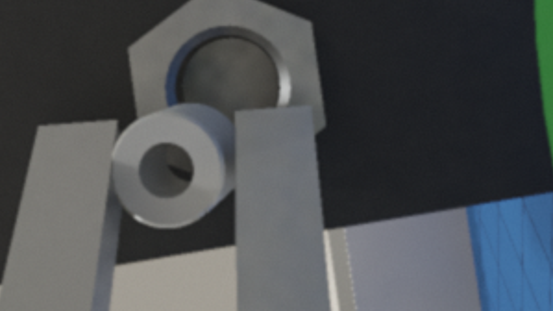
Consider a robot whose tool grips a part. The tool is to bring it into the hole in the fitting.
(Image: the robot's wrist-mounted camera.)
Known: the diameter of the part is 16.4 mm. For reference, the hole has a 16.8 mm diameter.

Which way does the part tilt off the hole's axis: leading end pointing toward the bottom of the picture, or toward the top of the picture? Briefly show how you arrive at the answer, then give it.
Leading end at (191, 156)
10 mm back along its center line: (175, 164)
If it were straight, that would be at (187, 161)
The difference has a component of 3.6 px toward the bottom of the picture
At about 6.89 px/mm, that's 3.6 / 6.89 = 0.5 mm
Its back end leans asin(0.5 / 10) = 3° that way, so its leading end points toward the top of the picture
Answer: Up
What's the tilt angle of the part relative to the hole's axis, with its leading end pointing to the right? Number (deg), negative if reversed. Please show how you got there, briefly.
Leading end at (191, 156)
10 mm back along its center line: (175, 164)
If it were straight, that would be at (187, 161)
The difference has a component of 11.2 px to the left
At about 6.93 px/mm, that's 11.2 / 6.93 = 1.6 mm
Its back end leans asin(1.6 / 10) = 9° that way, so its leading end points to the right
Answer: 9
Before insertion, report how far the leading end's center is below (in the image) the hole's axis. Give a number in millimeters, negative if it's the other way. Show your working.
Leading end at (191, 156), hole at (227, 87)
Gap along the axis ≈ 1.5 mm
Pushed straight in, it lands at (191, 155)
Its miss has a component of 67.8 px toward the bottom of the picture
Scale that way ≈ 6.38 px/mm
Offset = 67.8 / 6.38 = 10.6 mm
Answer: 10.6
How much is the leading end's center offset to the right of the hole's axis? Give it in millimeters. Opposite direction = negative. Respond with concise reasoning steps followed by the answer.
Leading end at (191, 156), hole at (227, 87)
Gap along the axis ≈ 1.5 mm
Pushed straight in, it lands at (191, 155)
Its miss has a component of 35.5 px to the left
Scale that way ≈ 6.41 px/mm
Offset = 35.5 / 6.41 = 5.5 mm
Answer: -5.5
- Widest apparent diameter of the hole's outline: 107 px
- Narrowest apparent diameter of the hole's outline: 105 px
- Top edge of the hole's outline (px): (228, 34)
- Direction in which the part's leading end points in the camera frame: [0.04, 0.02, 1.00]
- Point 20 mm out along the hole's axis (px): (224, 89)
